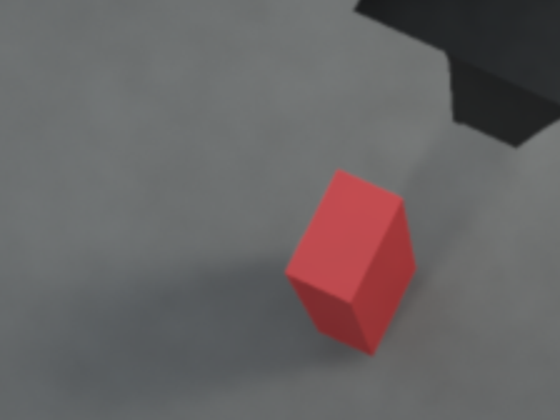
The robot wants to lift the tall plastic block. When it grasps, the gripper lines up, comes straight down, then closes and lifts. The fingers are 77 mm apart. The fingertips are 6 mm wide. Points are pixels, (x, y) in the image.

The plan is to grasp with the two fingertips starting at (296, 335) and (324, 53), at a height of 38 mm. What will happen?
It slips out of the fingers as they lift.
